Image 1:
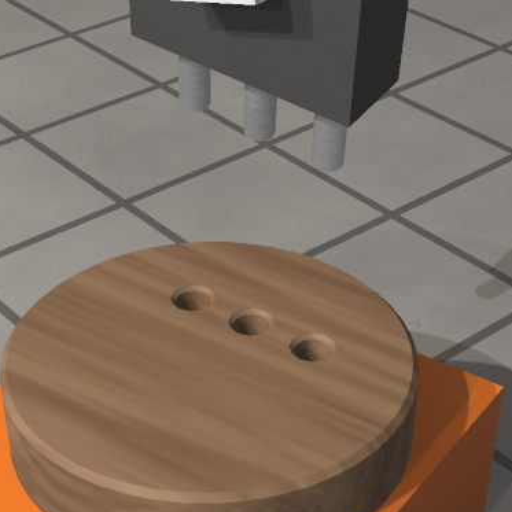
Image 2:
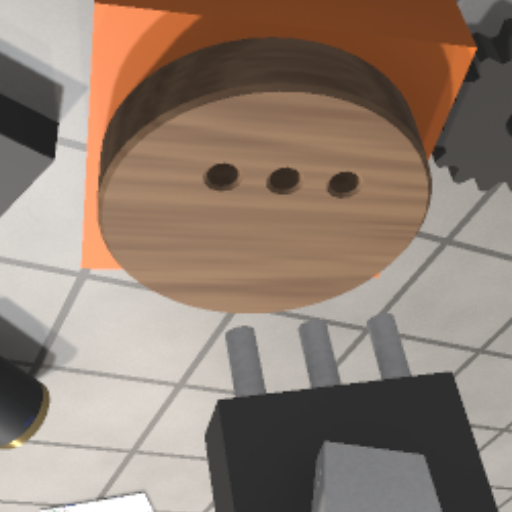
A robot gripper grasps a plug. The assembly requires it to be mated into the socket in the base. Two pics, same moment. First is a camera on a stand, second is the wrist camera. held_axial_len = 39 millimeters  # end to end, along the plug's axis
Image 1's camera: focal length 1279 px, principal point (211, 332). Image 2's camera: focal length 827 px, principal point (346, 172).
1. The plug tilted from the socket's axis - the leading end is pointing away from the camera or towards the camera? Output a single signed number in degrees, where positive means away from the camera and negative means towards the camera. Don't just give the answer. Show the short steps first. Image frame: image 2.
Leading end at (312, 326)
10 mm back along its center line: (325, 383)
If it were straight, that would be at (320, 380)
The difference has a component of 5.4 px away from the camera
At about 3.35 px/mm, that's 5.4 / 3.35 = 1.6 mm
Its back end leans asin(1.6 / 10) = 9° that way, so its leading end points towards the camera
Answer: -9
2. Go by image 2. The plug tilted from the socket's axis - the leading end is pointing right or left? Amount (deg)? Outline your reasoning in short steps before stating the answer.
Leading end at (312, 326)
10 mm back along its center line: (325, 383)
If it were straight, that would be at (320, 380)
The difference has a component of 4.5 px right
At about 6.47 px/mm, that's 4.5 / 6.47 = 0.7 mm
Its back end leans asin(0.7 / 10) = 4° that way, so its leading end points left
Answer: 4° left
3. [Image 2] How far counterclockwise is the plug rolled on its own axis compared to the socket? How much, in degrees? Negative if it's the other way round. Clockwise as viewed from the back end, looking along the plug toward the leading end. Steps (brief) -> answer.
Across its leading end, its midline runs from (226, 334) to (391, 318)
Matched to the socket, that would run from (226, 334) to (391, 318)
So it's rolled about 0°
Answer: 0
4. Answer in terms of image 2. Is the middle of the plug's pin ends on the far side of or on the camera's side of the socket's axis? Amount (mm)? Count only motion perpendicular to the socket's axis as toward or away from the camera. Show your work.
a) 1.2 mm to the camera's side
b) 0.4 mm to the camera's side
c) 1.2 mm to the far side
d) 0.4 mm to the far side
Image 2: leading end at (312, 326), socket at (285, 181)
Image 1: leading end at (259, 131), socket at (251, 321)
Let g be the gap along the axis, d the offset away from image 2's camera, and s the offset to the right in image 2
s ≈ 0.8 mm
In image 2 it looks 24.0 mm out along the axis: 0.72 g + 0.7 d = 24.0
In image 1 it looks 28.5 mm out along the axis: 0.81 g - 0.57 d - 0.17 s = 28.5
Solving: g = 34.5 mm, d = -1.2 mm
Answer: a
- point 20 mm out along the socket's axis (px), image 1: (251, 218)
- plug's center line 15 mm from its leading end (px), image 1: (262, 46)
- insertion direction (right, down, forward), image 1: [0.02, 0.80, 0.60]
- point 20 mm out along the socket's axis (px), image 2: (297, 262)
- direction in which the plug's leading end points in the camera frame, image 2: [-0.23, -0.79, 0.56]
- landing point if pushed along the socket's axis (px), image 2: (288, 176)
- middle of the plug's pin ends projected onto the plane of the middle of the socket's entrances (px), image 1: (257, 318)
